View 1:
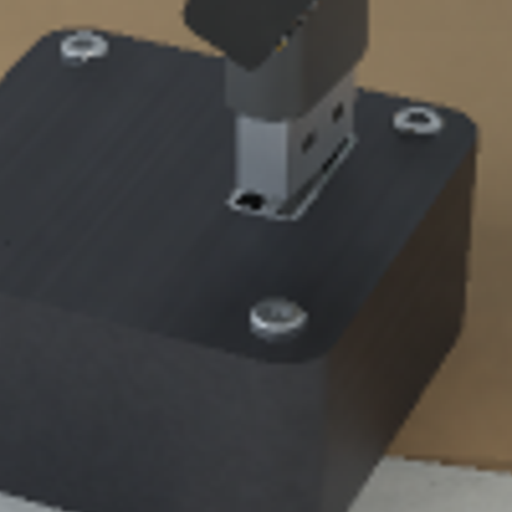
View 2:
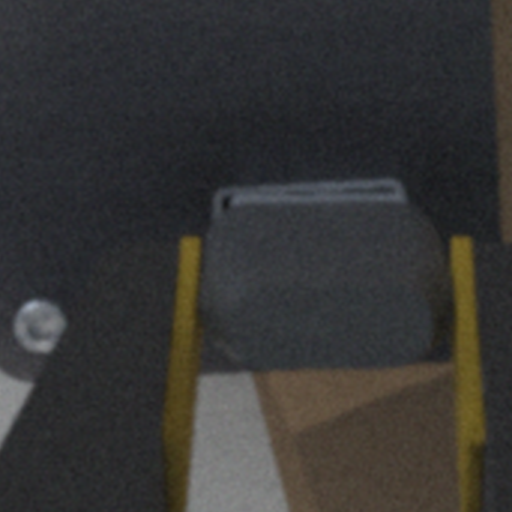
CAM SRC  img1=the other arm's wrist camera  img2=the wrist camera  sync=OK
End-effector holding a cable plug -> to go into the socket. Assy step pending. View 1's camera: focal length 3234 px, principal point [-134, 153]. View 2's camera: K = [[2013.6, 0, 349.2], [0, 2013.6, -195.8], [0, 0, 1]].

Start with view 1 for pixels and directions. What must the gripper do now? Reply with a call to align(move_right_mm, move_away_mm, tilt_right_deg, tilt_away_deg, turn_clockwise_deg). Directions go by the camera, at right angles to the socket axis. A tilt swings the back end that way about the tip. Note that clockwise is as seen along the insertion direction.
align(-0.2, -0.8, 2, -3, -3)
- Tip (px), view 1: [296, 161]
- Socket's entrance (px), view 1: [293, 170]
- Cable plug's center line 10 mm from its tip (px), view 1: [297, 64]
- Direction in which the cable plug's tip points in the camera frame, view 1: [0.05, 0.88, 0.47]
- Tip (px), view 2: [318, 222]
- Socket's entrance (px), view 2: [310, 222]
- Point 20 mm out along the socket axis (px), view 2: [305, 296]
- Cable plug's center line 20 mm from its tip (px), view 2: [325, 284]
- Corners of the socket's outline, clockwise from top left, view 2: [220, 195], [396, 186], [399, 248], [224, 257]
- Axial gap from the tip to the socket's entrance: 0.6 mm
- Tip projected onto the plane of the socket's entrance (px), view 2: [319, 220]
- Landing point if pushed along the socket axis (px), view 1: [295, 166]
